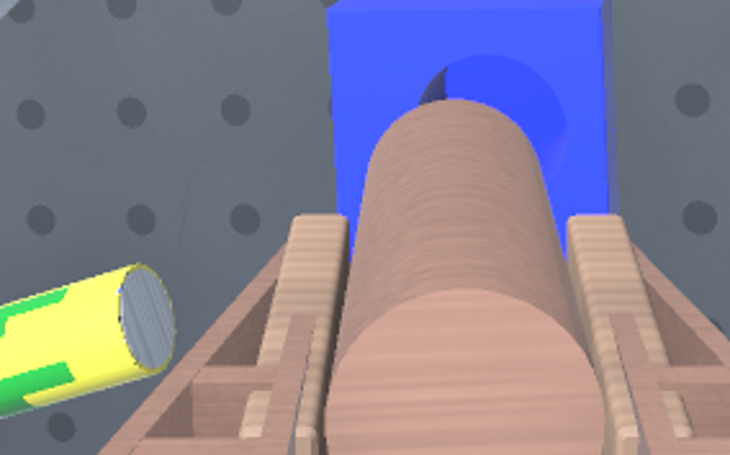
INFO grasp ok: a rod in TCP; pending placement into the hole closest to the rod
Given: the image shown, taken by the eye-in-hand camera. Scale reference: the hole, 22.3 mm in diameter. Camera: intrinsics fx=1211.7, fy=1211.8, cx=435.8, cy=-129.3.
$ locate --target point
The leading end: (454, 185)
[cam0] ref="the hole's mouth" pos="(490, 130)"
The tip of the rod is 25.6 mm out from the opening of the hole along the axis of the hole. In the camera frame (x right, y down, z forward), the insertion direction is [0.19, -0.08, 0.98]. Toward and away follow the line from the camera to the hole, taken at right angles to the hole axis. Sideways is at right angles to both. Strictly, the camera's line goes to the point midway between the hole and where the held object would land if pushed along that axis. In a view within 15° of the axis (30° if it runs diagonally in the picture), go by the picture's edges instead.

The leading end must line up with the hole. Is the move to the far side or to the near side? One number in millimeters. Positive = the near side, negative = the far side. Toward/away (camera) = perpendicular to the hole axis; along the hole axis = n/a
-0.1
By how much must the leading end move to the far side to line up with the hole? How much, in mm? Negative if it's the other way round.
+0.1
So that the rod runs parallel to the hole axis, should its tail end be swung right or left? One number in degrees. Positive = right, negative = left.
-10
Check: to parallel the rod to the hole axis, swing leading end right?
yes
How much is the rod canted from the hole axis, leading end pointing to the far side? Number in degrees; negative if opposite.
+5
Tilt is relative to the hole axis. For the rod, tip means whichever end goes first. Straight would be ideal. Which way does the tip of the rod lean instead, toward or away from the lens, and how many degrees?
Away from the lens, 5°
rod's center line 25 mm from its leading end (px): (457, 266)
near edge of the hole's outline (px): (524, 64)
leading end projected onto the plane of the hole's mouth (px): (485, 126)
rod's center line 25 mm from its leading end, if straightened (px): (412, 266)
